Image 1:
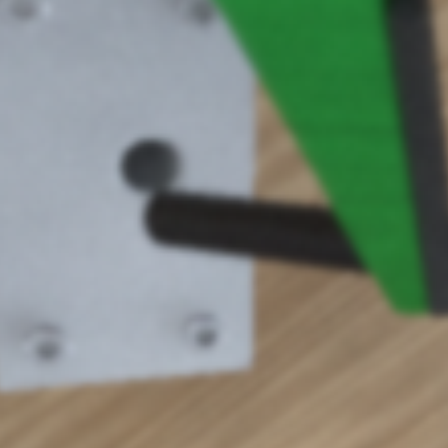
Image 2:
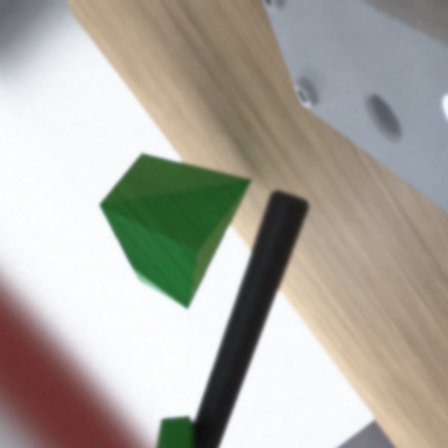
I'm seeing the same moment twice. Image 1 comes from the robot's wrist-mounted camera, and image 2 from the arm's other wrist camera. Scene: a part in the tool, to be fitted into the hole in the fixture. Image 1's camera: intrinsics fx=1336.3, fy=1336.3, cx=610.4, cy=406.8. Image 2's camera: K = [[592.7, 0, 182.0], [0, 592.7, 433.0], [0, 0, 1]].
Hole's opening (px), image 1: (151, 168)
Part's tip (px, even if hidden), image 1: (162, 217)
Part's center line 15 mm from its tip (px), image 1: (273, 231)
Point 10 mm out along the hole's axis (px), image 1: (167, 206)
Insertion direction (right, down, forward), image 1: [-0.43, -0.51, 0.75]
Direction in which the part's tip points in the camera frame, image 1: [-0.85, -0.16, 0.51]
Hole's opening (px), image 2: (383, 118)
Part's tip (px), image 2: (291, 194)
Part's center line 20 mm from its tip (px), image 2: (242, 332)
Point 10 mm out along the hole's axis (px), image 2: (321, 170)
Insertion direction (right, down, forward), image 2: [0.77, -0.62, -0.18]
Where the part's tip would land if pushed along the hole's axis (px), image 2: (386, 113)
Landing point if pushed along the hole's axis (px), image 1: (136, 158)
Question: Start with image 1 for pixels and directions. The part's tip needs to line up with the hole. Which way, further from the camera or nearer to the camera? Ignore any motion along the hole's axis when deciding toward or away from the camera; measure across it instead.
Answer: Further
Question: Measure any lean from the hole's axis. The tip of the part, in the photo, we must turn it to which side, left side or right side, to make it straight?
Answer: right
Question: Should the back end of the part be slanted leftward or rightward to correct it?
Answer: It should be slanted leftward.
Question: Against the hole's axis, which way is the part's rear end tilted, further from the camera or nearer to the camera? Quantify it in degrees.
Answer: 4 degrees nearer
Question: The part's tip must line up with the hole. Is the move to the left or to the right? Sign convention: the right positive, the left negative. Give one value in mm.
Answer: 0.9
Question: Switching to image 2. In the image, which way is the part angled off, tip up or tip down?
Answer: Tip up
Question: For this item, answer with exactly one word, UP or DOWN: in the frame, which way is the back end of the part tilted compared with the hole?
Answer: DOWN
